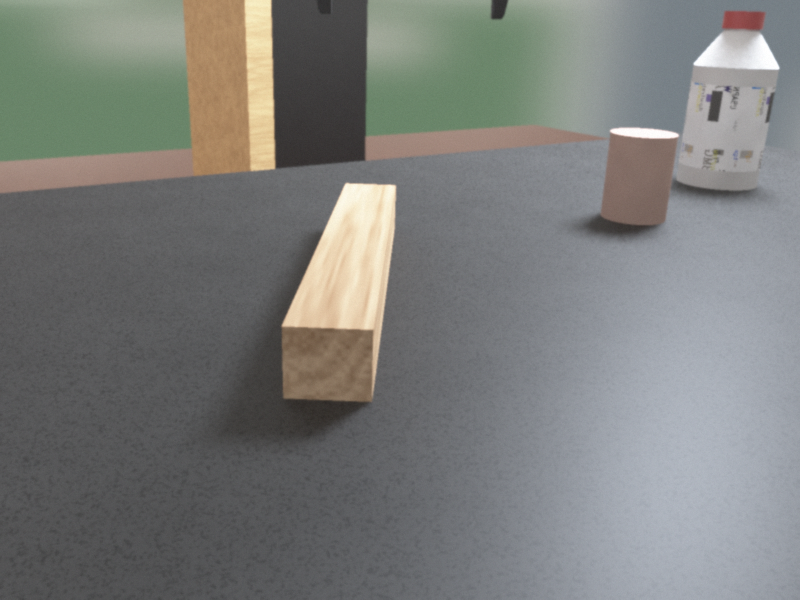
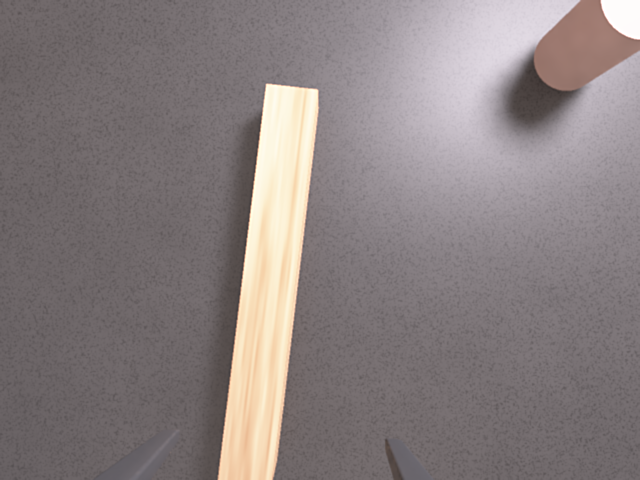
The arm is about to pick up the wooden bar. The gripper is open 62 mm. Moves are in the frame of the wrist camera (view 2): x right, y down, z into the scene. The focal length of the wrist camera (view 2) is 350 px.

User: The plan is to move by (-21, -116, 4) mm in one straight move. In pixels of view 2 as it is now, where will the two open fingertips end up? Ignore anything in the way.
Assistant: (116, 56) and (314, 63)

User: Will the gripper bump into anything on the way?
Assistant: No.

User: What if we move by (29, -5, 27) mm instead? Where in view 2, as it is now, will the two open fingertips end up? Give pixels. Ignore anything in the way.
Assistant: (285, 382) and (449, 389)

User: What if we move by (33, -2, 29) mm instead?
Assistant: (296, 388) and (457, 395)

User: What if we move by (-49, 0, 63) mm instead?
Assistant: (130, 361) and (258, 367)
